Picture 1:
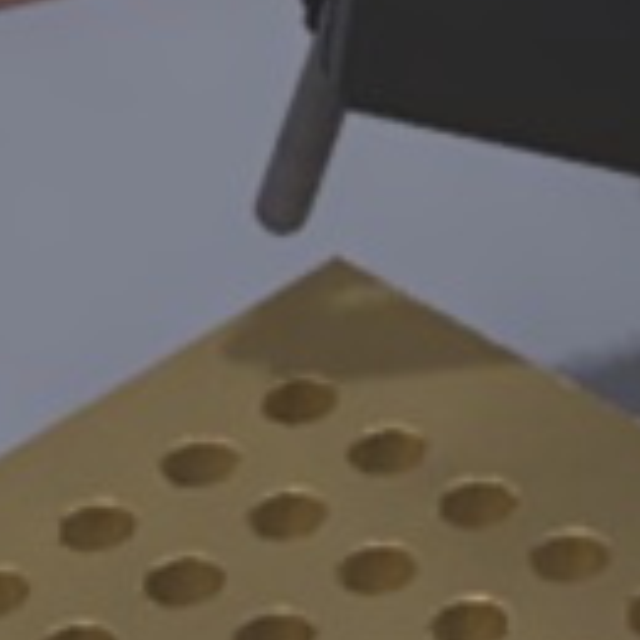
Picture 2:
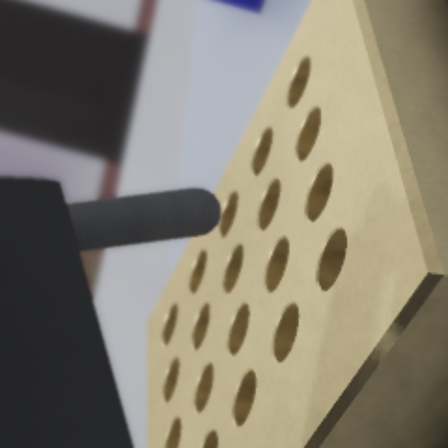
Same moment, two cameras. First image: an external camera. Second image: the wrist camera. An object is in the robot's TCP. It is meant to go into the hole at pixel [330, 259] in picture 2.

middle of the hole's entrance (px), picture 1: [299, 400]
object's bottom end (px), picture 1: [274, 230]
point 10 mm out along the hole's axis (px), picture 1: [286, 307]
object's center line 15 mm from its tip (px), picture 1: [326, 84]
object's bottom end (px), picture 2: [218, 208]
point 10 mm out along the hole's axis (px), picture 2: [238, 233]
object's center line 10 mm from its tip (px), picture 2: [121, 221]
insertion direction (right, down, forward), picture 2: [0.96, 0.27, 0.04]
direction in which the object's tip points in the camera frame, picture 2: [0.98, -0.12, 0.18]
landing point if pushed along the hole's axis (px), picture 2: [356, 247]
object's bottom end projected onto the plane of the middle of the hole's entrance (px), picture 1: [291, 361]
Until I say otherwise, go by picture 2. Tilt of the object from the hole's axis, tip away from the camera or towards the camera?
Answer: away
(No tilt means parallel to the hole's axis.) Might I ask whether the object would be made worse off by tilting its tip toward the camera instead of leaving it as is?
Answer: No
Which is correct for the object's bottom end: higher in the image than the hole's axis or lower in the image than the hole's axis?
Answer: higher
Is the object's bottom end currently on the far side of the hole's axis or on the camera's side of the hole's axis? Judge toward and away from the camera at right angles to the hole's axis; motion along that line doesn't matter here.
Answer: camera's side
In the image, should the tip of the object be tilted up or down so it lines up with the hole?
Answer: down
